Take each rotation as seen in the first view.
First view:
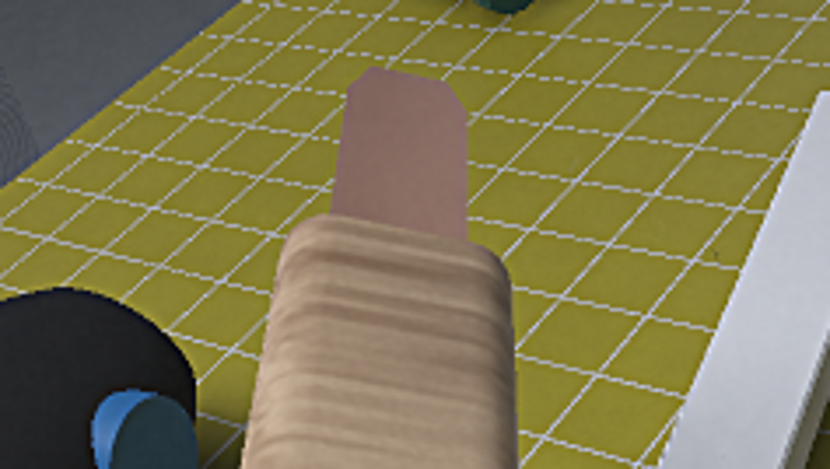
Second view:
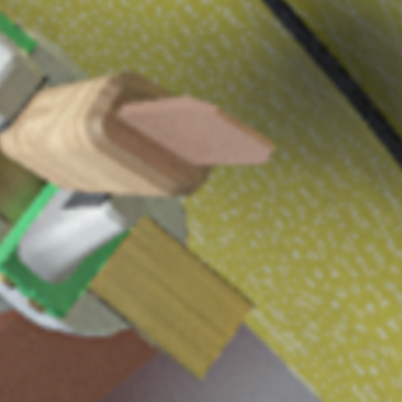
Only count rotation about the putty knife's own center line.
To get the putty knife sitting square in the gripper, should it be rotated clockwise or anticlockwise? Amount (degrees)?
anticlockwise, 7°
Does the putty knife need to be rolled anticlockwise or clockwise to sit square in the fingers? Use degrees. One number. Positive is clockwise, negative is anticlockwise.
-7
